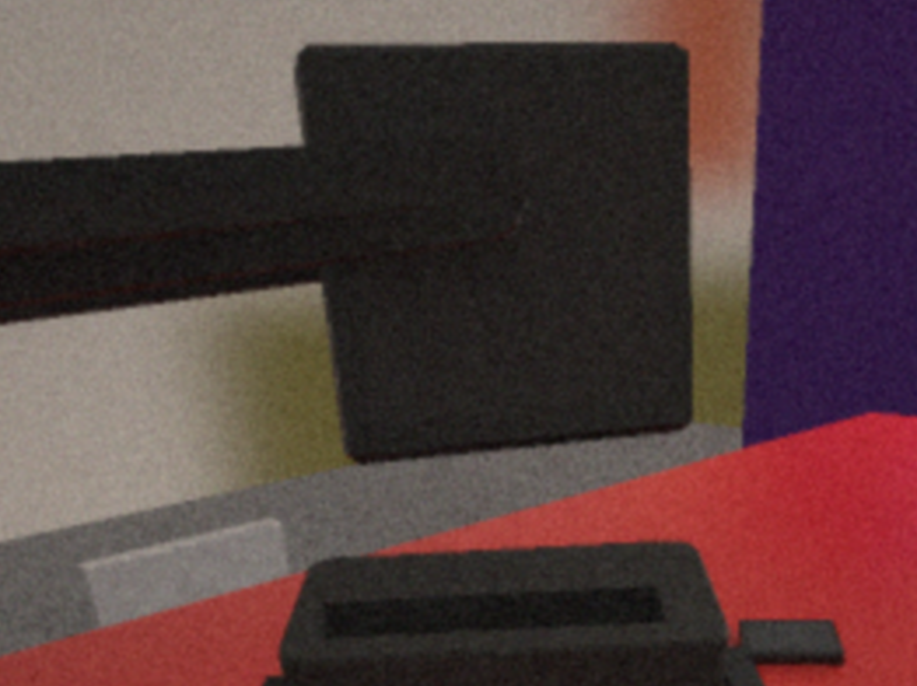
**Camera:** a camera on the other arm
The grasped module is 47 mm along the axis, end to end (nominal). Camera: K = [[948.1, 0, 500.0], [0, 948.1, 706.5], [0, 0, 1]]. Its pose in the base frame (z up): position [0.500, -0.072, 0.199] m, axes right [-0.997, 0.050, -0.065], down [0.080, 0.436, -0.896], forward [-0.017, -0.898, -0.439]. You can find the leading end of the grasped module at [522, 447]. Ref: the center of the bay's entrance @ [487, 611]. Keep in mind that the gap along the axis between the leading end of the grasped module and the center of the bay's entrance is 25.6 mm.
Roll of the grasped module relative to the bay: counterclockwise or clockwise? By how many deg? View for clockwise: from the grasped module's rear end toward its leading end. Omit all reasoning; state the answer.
counterclockwise, 16°

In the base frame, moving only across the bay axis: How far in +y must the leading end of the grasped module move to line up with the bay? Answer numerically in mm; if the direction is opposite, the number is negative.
-0.2

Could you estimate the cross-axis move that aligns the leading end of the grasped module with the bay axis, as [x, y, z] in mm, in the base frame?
[6.4, -0.2, 0.0]

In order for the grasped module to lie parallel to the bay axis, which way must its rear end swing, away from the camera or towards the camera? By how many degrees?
towards, 16°

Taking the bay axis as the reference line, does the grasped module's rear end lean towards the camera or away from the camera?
away

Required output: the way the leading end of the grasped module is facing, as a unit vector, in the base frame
[-0.01, 0.12, -0.99]

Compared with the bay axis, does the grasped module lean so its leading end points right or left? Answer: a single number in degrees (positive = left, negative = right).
-1

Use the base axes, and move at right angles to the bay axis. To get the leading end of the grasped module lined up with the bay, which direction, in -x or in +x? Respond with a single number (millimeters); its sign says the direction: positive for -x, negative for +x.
-6.4

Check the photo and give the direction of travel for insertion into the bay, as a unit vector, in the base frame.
[0.00, -0.15, -0.99]

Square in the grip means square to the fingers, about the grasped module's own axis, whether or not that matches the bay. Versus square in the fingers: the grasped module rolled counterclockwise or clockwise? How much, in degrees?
counterclockwise, 16°

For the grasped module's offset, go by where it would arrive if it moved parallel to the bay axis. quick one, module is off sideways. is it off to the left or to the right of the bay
to the right

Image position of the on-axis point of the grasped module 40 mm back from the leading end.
[498, 117]

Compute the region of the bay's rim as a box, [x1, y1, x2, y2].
[309, 585, 667, 639]

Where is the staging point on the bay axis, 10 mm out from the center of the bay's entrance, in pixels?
[483, 552]

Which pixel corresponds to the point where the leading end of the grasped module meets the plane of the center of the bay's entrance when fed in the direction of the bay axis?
[529, 609]

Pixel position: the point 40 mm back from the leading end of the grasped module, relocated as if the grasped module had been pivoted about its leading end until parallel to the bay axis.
[507, 107]
